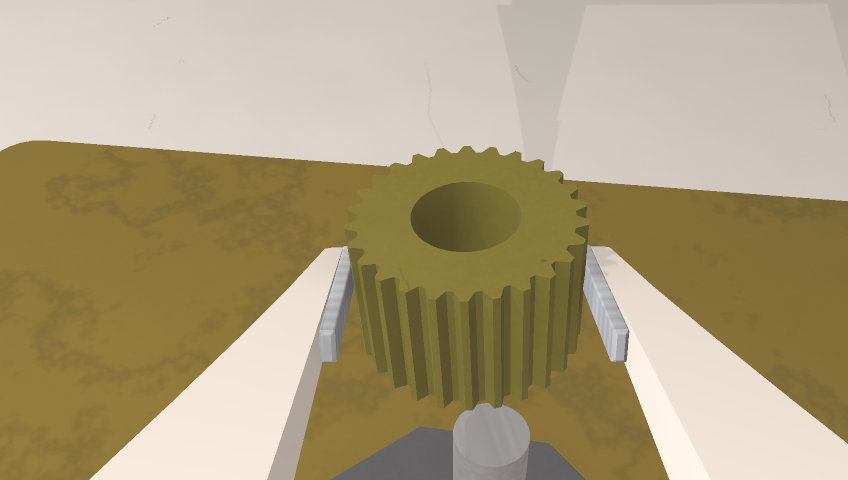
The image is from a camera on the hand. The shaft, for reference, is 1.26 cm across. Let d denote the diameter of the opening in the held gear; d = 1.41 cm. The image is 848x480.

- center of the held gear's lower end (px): [470, 322]
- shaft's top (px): [491, 433]
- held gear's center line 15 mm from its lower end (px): [466, 243]
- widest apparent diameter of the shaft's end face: 77 px
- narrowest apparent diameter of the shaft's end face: 63 px
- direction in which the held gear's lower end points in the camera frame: [0.06, 0.76, 0.65]
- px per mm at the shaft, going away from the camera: 5.1
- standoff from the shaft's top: 26.9 mm
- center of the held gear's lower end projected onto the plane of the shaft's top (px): [467, 436]

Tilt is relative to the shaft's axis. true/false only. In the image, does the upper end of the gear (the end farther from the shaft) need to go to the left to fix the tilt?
false

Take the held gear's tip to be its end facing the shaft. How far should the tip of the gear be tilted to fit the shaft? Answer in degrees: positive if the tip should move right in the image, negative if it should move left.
-3°

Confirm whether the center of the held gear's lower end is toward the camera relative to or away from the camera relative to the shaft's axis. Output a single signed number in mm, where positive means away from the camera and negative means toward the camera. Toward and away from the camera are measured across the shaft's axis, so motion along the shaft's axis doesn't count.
-0.8

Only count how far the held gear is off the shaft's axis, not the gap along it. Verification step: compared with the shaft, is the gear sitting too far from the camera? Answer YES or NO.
NO
